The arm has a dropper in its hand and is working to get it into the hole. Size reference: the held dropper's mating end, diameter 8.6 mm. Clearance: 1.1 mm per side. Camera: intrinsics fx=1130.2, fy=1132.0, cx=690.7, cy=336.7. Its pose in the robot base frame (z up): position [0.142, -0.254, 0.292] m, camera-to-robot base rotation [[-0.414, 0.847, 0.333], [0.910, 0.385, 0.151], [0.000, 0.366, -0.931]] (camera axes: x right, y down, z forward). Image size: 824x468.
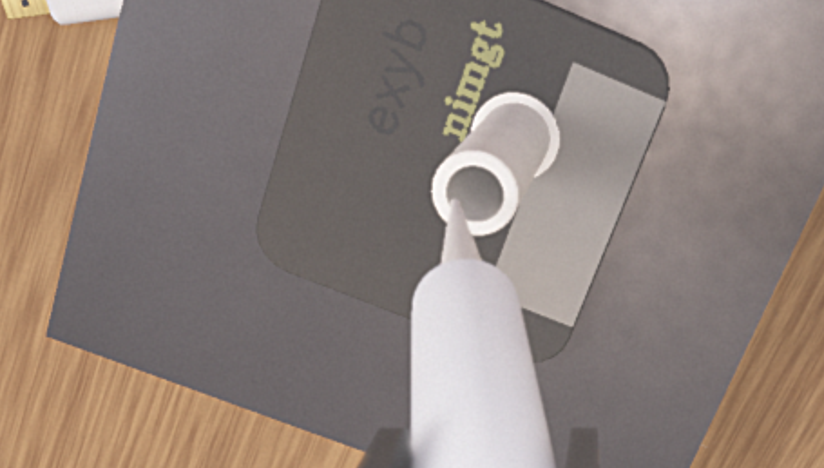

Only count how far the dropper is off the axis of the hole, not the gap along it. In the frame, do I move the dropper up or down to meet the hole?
up
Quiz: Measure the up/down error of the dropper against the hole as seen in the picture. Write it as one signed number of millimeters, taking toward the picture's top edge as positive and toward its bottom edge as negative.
-1 mm
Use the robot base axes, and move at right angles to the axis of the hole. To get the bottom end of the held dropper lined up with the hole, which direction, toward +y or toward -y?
+y
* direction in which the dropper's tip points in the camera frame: [-0.22, -0.40, 0.89]
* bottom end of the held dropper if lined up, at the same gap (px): [473, 196]
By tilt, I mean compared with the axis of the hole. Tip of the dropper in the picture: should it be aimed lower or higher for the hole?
lower
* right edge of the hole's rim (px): [504, 194]
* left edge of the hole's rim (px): [445, 194]
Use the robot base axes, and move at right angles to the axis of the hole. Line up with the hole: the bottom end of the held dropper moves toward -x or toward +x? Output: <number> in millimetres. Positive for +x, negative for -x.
-3
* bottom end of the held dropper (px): [455, 203]
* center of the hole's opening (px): [474, 194]
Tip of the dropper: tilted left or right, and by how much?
Left by 13°
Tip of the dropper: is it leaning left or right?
Left.
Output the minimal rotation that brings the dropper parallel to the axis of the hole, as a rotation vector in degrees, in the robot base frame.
[12, 3, 0]
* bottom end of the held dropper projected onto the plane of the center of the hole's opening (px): [456, 201]
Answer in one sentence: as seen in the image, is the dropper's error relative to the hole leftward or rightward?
Its error is leftward.
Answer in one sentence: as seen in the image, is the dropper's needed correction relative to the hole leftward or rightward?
Its needed correction is rightward.
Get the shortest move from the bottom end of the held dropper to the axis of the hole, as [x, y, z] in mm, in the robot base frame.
[-2.6, 2.6, 0.0]
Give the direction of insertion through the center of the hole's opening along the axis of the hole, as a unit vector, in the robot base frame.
[0.00, 0.00, -1.00]
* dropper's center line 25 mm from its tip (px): [459, 247]
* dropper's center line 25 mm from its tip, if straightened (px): [425, 242]
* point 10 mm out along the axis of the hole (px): [464, 208]
